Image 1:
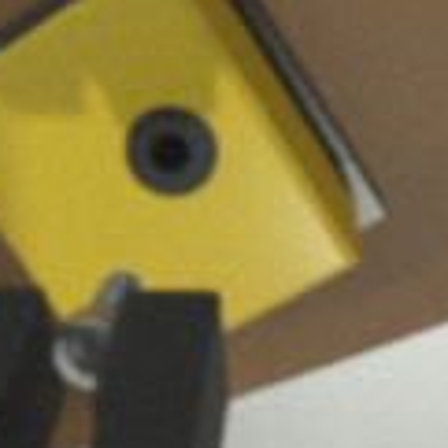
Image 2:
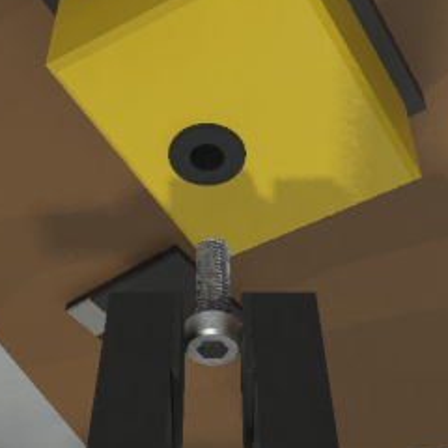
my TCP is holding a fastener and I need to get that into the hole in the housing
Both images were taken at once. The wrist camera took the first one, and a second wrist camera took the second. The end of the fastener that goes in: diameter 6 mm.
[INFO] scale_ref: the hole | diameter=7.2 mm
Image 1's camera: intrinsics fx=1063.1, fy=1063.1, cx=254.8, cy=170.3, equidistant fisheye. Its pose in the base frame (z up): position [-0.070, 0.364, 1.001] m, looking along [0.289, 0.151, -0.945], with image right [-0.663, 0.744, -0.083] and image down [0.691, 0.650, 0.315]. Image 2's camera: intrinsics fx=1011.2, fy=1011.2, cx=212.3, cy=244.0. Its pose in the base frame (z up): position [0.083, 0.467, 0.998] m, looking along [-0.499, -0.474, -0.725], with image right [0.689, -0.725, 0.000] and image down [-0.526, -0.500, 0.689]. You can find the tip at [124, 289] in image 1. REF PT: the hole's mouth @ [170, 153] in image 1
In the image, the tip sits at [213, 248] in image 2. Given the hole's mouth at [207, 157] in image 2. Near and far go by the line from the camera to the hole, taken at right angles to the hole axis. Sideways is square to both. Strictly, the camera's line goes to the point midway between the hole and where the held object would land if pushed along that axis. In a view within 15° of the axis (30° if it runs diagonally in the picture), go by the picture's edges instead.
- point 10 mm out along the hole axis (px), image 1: [159, 172]
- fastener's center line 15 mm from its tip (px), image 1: [100, 332]
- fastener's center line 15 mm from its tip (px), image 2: [212, 316]
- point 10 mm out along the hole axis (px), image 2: [206, 189]
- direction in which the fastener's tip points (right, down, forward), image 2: [0.00, -0.73, 0.68]
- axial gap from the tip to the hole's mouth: 35.6 mm
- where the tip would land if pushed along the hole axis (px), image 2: [212, 124]
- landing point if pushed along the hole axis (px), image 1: [165, 200]
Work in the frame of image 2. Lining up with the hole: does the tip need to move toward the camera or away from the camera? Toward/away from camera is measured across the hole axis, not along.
away
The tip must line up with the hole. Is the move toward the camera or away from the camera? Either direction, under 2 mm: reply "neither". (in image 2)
away
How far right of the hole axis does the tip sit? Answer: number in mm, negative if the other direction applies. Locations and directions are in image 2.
+1.2
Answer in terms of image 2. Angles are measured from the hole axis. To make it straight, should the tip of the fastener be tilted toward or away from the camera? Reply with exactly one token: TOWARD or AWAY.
AWAY
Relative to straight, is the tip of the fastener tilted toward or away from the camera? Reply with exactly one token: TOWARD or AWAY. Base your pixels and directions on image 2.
TOWARD
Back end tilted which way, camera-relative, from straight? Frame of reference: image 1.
Toward the camera.
